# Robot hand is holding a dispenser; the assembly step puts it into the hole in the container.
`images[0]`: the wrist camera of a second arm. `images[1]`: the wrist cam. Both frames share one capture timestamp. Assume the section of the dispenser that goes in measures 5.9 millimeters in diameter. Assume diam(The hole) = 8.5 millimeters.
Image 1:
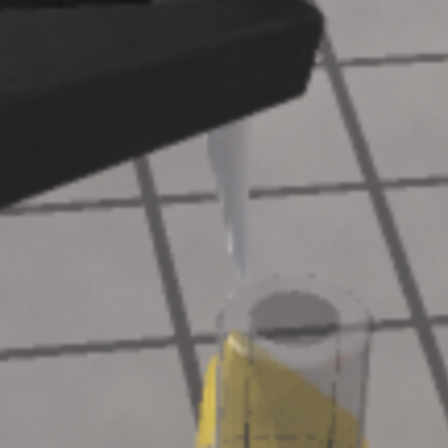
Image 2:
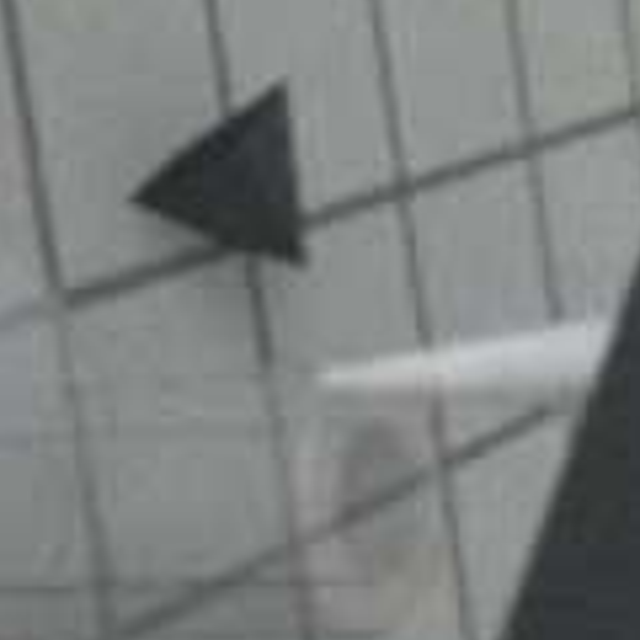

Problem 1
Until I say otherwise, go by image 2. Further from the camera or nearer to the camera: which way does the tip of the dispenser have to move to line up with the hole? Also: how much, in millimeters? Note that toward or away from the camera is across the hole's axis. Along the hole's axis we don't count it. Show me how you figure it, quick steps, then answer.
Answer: Image 2: tip at (325, 382), hole at (380, 501)
Image 1: tip at (243, 273), hole at (295, 318)
Let g be the gap along the axis, d the offset away from image 2's camera, and s the offset downward in image 2
s ≈ -6.2 mm
In image 2 it looks -2.6 mm out along the axis: 0.86 g + 0.51 d + 0.01 s = -2.6
In image 1 it looks -5.2 mm across the axis (right is positive): 1.0 d - 0.01 s = -5.2
Solving: g = 0.2 mm, d = -5.3 mm
So: 5.3 mm further
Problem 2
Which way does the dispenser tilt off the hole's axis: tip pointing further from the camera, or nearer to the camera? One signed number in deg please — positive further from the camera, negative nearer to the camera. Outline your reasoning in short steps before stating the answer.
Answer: Tip at (325, 382)
10 mm back along its center line: (485, 372)
If it were straight, that would be at (499, 372)
The difference has a component of 12.5 px nearer to the camera
At about 9.81 px/mm, that's 12.5 / 9.81 = 1.3 mm
Its tail end leans asin(1.3 / 10) = 7° that way, so its tip points further from the camera
So: 7
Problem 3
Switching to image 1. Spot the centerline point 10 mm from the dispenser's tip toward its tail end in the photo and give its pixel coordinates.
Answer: (232, 187)
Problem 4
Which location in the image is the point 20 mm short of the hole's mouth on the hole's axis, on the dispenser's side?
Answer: (305, 141)
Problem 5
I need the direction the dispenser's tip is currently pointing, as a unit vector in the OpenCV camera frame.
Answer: [0.09, 0.78, 0.62]
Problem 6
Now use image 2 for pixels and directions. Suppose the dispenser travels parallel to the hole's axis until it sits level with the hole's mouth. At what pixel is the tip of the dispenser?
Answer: (322, 382)
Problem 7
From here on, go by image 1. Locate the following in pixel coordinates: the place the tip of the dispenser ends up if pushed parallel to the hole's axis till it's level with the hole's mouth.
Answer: (243, 275)
